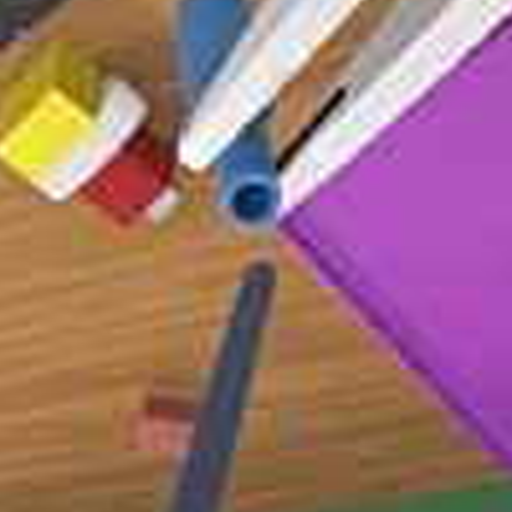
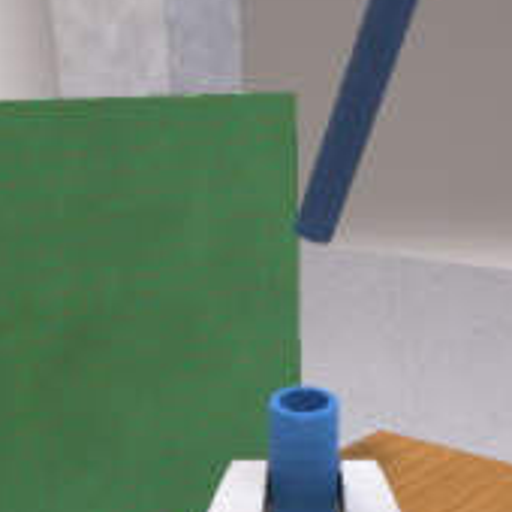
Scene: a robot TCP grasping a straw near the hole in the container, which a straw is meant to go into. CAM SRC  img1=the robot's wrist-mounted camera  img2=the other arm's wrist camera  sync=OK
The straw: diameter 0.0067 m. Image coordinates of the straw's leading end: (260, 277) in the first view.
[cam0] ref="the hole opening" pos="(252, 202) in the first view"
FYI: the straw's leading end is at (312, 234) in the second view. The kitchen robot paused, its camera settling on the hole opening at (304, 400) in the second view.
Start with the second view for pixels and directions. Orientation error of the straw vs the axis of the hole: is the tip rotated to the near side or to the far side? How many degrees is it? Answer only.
Far side, 6°
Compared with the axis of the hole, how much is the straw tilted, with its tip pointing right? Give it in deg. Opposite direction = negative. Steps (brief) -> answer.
Tip at (312, 234)
30 mm back along its center line: (377, 46)
If it were straight, that would be at (313, 31)
The difference has a component of 63.6 px right
At about 6.79 px/mm, that's 63.6 / 6.79 = 9.4 mm
Its tail end leans asin(9.4 / 30) = 18° that way, so its tip points left
=> -18
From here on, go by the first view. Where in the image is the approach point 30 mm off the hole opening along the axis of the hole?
(268, 277)
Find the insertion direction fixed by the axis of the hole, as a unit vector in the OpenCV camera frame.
[-0.06, -0.69, 0.72]
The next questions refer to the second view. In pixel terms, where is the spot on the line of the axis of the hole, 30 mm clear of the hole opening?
(304, 236)
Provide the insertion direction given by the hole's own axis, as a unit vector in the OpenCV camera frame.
[0.00, 0.85, 0.53]
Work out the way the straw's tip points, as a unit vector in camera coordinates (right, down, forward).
[-0.31, 0.75, 0.58]
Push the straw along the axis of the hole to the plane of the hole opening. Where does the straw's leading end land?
(311, 398)
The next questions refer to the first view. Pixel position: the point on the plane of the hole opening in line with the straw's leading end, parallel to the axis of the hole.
(244, 202)
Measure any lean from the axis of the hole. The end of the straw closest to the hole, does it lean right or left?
It leans right.
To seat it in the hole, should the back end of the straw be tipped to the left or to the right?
right
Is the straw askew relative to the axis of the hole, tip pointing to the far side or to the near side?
Far side
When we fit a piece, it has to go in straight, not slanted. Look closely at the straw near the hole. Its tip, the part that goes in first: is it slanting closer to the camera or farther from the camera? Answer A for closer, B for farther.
B
